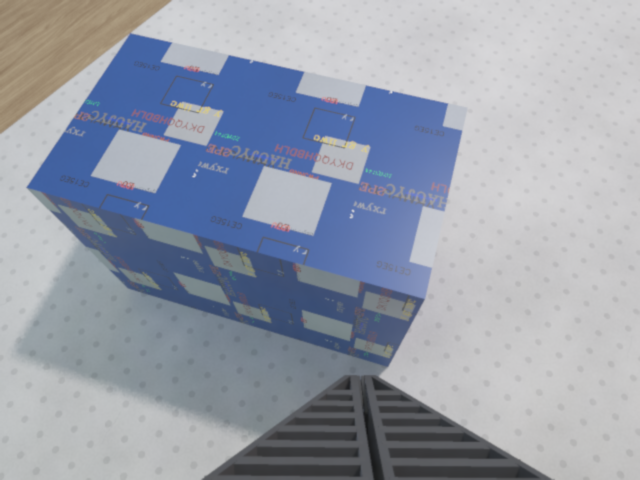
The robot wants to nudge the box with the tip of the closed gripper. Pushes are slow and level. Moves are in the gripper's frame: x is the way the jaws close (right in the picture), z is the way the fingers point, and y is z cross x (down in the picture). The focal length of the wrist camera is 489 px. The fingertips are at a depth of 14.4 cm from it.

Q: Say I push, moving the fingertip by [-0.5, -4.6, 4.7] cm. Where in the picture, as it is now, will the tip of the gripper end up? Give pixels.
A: [340, 206]

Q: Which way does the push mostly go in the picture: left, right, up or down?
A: up

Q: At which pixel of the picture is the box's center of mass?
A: [269, 213]

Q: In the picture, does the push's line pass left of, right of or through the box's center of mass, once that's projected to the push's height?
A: Right of it

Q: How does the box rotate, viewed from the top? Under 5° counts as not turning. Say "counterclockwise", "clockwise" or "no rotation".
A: counterclockwise

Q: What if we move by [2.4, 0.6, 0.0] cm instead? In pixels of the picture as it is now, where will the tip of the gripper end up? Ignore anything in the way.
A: [440, 418]

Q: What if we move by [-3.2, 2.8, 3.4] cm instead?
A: [267, 404]

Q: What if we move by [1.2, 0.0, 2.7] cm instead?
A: [389, 351]

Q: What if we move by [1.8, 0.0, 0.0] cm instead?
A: [420, 401]

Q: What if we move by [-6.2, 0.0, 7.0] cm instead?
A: [205, 295]

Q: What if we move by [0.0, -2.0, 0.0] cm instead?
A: [361, 340]

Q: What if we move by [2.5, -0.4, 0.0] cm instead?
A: [445, 389]
